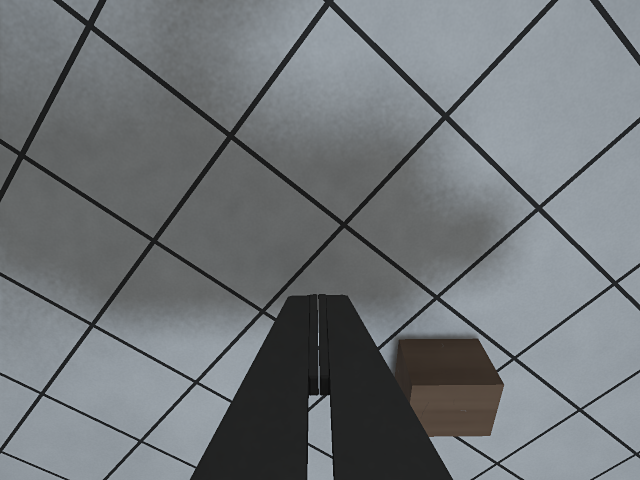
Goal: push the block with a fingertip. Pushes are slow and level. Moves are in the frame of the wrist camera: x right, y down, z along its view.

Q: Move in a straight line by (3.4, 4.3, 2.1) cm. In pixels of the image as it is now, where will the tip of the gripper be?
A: (413, 413)

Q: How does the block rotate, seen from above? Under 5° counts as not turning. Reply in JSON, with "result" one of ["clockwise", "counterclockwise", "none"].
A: {"result": "counterclockwise"}

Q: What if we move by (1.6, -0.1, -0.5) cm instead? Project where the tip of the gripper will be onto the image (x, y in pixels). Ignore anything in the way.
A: (371, 301)

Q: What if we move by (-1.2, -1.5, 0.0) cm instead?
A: (277, 253)
